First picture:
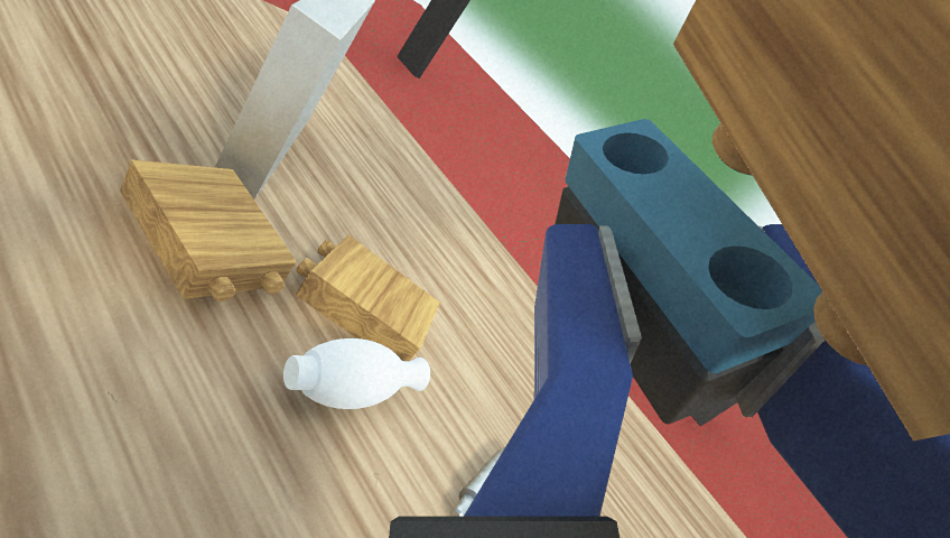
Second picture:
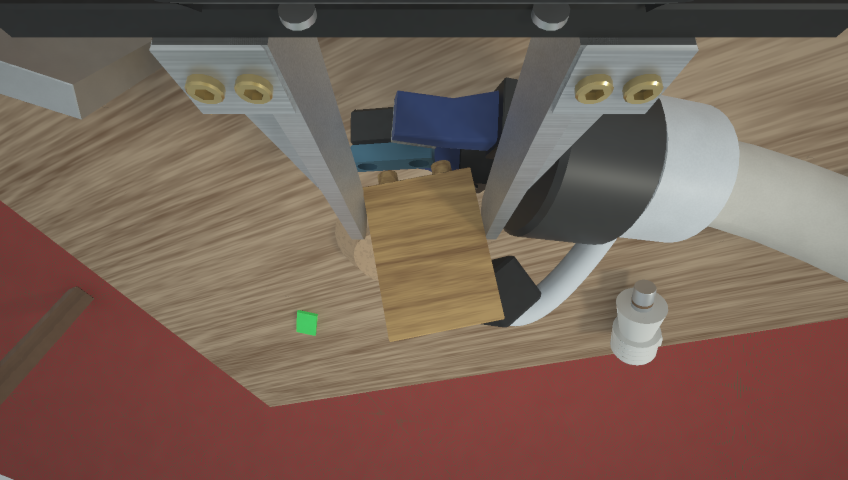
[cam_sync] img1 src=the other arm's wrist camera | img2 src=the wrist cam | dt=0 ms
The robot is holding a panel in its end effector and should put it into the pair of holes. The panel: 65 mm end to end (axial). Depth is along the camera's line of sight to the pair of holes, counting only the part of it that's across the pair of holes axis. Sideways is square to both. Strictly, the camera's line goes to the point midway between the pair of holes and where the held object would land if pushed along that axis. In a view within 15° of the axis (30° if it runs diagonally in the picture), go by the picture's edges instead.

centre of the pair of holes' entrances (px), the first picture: (686, 207)
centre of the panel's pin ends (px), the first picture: (792, 231)
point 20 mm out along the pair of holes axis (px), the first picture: (773, 38)
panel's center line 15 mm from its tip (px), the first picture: (922, 124)
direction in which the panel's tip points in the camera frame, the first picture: [-0.10, 0.46, 0.88]
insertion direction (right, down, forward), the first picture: [-0.03, 0.61, 0.79]
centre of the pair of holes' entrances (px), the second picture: (393, 165)
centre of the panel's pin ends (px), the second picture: (413, 168)
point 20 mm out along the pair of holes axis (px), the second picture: (393, 211)
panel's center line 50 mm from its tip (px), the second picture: (438, 290)
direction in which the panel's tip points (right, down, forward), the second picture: [-0.19, -0.96, 0.19]
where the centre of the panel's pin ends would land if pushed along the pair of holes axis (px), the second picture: (413, 159)
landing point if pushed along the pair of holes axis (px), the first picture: (774, 254)
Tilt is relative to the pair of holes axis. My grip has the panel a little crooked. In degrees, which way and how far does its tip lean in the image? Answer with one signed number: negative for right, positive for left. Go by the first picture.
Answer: 9°
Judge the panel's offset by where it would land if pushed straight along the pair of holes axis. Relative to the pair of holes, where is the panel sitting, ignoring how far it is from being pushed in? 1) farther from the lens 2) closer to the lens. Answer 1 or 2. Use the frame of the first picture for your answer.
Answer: 2
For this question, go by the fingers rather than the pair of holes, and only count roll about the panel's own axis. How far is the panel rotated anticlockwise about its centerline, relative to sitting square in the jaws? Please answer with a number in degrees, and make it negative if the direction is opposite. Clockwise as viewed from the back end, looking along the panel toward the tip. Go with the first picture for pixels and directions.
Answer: 0
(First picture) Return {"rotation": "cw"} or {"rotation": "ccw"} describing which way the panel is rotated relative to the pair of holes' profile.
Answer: {"rotation": "cw"}
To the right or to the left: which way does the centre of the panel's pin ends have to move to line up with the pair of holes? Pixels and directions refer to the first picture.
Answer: left
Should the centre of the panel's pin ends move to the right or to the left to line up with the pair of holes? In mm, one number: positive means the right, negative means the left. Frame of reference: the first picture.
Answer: -10.5
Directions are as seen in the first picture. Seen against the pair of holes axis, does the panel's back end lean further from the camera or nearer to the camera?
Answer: nearer
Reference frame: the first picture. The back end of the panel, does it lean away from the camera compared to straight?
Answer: No
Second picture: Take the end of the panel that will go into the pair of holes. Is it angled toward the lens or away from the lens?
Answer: Away from the lens
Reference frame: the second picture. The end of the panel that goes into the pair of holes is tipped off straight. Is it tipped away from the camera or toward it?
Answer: away
